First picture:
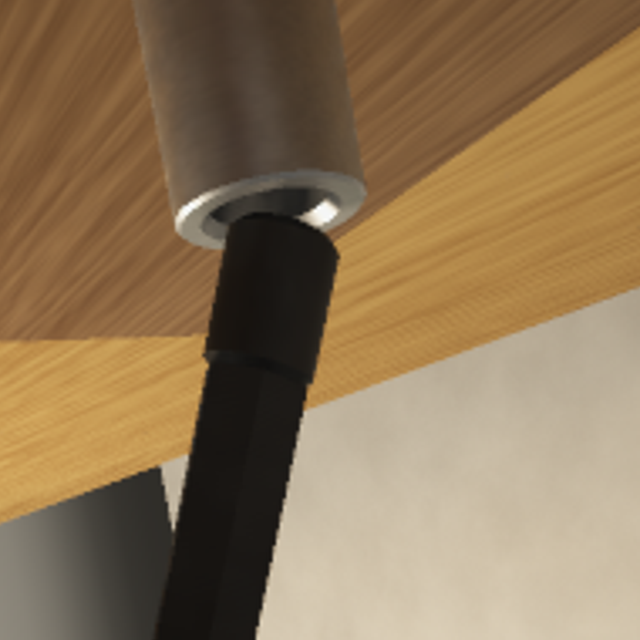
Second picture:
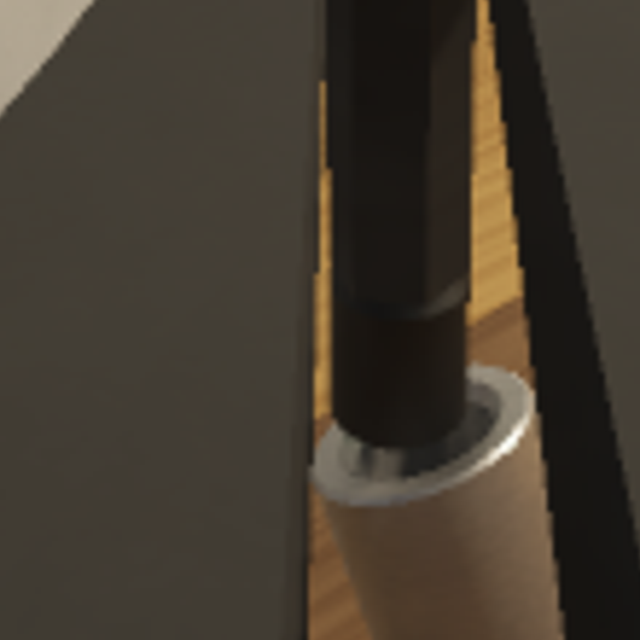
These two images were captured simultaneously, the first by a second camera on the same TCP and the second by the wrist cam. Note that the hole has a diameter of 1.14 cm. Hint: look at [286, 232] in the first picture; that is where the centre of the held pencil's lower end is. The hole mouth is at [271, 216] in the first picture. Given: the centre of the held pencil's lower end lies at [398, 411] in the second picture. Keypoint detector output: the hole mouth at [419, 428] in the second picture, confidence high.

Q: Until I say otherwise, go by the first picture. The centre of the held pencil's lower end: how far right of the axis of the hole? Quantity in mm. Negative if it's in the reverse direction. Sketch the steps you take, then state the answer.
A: Leading end at [286, 232], hole at [271, 216]
Gap along the axis ≈ 1.8 mm
Pushed straight in, it lands at [282, 212]
Its miss has a component of 11.5 px right
Scale that way ≈ 10.53 px/mm
Offset = 11.5 / 10.53 = 1.1 mm
Final answer: 1.1
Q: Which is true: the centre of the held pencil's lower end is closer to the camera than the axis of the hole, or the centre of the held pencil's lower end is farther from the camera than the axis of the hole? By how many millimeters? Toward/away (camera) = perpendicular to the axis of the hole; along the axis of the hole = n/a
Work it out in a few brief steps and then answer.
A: The first picture: leading end at [286, 232], hole at [271, 216]
The second picture: leading end at [398, 411], hole at [419, 428]
Let g be the gap along the axis, d the offset away from the first picture's camera, and s the offset to the right in the first picture
s ≈ 1.1 mm
In the first picture it looks 1.6 mm out along the axis: 0.95 g + 0.31 d = 1.6
In the second picture it looks -1.1 mm across the axis (right is positive): 0.6 d - 0.8 s = -1.1
Solving: g = 1.8 mm, d = -0.4 mm
Final answer: closer, 0.4 mm
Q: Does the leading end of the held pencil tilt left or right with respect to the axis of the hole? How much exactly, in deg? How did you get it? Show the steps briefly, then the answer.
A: Leading end at [286, 232]
30 mm back along its center line: [222, 545]
If it were straight, that would be at [340, 548]
The difference has a component of 115.2 px left
At about 10.14 px/mm, that's 115.2 / 10.14 = 11.4 mm
Its tail end leans asin(11.4 / 30) = 22° that way, so its leading end points right
Final answer: right, 22°
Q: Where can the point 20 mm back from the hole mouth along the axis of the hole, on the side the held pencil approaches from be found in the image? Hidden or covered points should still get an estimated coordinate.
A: [308, 429]
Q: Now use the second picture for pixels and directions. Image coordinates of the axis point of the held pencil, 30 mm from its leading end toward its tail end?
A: [400, 77]
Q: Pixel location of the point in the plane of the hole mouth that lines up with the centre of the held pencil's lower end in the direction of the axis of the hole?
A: [405, 431]
